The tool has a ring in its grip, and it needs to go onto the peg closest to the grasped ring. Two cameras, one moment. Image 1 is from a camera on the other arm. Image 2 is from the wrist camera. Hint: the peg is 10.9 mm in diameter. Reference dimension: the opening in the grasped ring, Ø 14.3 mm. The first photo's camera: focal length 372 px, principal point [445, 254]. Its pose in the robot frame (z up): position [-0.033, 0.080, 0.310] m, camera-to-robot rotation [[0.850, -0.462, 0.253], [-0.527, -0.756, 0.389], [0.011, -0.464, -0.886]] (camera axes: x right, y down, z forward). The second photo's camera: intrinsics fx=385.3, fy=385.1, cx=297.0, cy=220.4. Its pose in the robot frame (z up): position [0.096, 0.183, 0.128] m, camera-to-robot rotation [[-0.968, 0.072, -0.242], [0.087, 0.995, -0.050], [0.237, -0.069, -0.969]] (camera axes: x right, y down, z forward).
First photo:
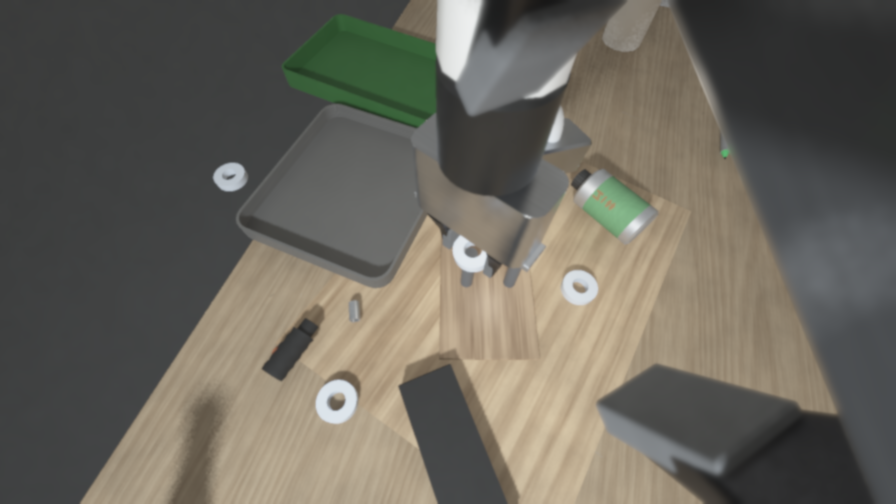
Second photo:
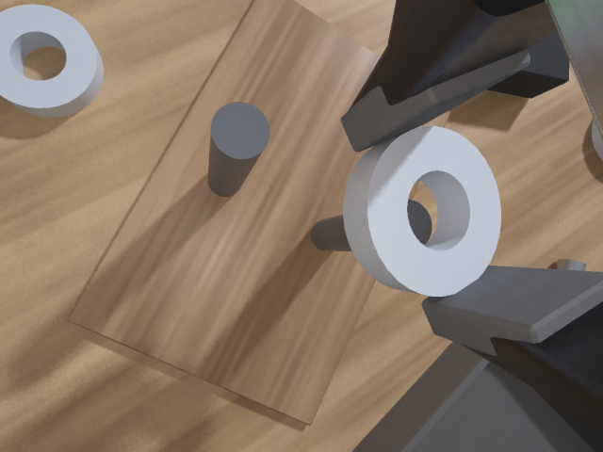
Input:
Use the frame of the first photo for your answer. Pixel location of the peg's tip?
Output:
[470, 253]
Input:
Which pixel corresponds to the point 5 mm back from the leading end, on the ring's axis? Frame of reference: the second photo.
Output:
[427, 211]
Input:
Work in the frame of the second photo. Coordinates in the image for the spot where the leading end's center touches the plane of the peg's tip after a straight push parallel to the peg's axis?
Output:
[402, 214]
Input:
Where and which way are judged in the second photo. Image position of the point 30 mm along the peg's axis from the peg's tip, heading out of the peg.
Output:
[528, 212]
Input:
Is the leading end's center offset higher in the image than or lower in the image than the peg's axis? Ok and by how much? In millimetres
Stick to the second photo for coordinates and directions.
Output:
2 mm higher
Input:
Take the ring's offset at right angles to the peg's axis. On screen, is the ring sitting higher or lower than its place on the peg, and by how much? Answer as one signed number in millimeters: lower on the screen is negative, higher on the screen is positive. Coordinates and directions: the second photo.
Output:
+2 mm
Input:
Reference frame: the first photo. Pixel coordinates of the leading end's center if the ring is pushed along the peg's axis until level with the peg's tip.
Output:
[473, 255]
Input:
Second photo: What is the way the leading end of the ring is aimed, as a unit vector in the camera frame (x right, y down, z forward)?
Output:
[-0.39, 0.05, 0.92]
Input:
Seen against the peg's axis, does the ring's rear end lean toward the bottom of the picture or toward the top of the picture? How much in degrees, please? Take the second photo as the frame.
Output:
2 deg down
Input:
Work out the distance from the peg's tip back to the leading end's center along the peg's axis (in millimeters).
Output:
3
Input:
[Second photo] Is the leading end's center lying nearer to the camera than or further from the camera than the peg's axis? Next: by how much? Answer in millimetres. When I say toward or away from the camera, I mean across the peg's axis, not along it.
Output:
1 mm nearer
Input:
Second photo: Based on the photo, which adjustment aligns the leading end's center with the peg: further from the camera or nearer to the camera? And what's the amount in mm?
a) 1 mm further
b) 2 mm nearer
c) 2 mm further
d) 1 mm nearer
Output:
a
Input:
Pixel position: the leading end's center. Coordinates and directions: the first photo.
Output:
[473, 253]
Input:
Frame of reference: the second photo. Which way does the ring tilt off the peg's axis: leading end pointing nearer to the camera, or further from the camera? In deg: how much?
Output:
9 deg nearer
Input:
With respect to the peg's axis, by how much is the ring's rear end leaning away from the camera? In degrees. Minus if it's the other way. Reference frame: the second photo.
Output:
+9
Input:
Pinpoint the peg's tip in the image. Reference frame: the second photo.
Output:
[408, 225]
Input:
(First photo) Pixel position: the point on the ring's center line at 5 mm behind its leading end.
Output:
[473, 250]
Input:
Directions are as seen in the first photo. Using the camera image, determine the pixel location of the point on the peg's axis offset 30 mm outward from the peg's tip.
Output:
[473, 233]
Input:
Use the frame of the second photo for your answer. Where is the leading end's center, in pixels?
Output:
[409, 213]
